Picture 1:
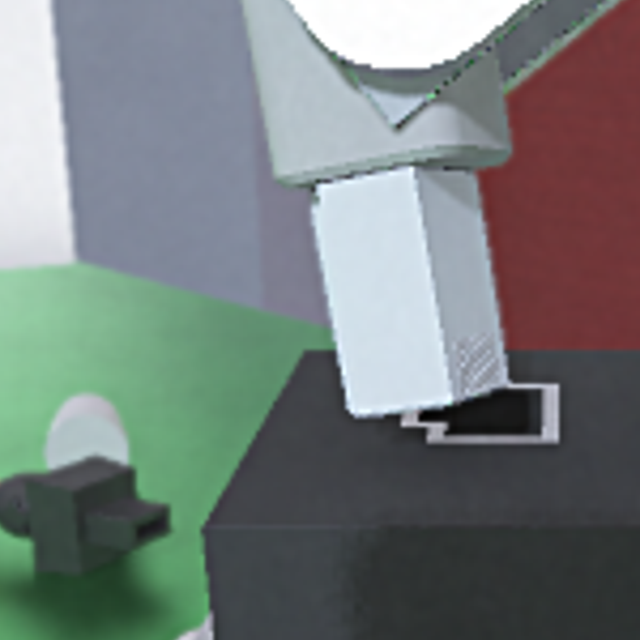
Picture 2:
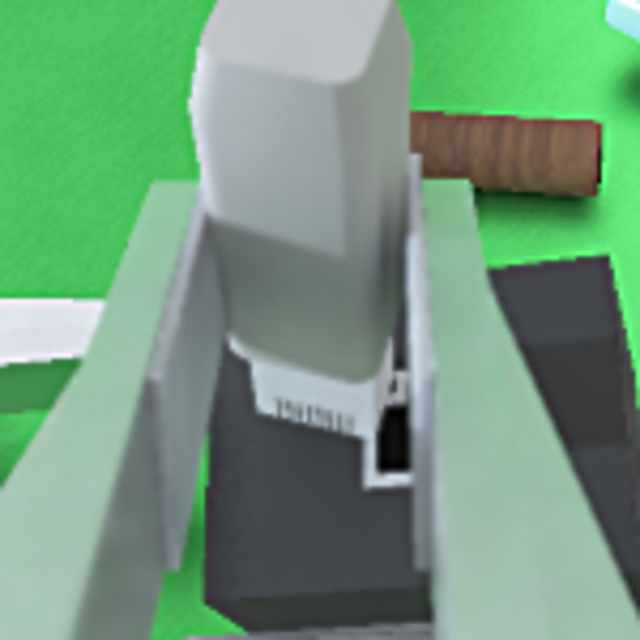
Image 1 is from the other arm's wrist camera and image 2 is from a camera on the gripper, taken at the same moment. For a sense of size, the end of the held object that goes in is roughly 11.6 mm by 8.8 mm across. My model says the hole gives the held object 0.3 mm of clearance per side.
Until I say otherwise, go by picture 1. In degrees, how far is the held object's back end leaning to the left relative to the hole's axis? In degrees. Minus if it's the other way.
8
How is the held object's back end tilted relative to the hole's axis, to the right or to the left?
Left
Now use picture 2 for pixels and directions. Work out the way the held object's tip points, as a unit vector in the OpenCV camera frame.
[0.03, 0.57, 0.82]
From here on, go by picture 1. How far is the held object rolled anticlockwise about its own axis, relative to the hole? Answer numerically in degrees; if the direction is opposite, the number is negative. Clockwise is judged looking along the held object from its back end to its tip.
-16
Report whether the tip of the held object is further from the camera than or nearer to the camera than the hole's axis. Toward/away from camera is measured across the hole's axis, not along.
Nearer
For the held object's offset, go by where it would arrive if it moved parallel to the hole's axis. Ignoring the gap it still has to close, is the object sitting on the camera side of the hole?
Yes
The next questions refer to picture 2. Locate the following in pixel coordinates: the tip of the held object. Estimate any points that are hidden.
[325, 397]
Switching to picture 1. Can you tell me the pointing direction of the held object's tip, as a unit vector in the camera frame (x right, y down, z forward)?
[0.15, 0.96, 0.22]
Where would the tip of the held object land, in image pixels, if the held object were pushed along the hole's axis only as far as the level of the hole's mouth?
[439, 455]
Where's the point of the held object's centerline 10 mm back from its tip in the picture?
[412, 252]
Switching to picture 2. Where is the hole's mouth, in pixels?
[436, 434]
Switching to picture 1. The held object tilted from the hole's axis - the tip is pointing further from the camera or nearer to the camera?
Nearer
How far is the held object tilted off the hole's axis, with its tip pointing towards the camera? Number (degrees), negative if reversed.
13
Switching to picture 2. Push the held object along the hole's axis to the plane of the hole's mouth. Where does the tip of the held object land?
[335, 410]
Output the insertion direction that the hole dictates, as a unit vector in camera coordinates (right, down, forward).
[0.25, 0.42, 0.87]
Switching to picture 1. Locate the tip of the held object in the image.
[437, 402]
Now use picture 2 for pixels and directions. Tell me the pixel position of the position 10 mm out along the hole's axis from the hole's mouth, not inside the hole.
[415, 399]
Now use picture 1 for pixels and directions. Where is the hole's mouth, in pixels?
[496, 411]
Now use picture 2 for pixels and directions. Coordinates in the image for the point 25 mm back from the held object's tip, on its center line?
[314, 249]
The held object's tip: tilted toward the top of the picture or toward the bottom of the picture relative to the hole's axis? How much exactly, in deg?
9° down
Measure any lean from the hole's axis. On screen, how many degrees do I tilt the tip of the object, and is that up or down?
9°, up
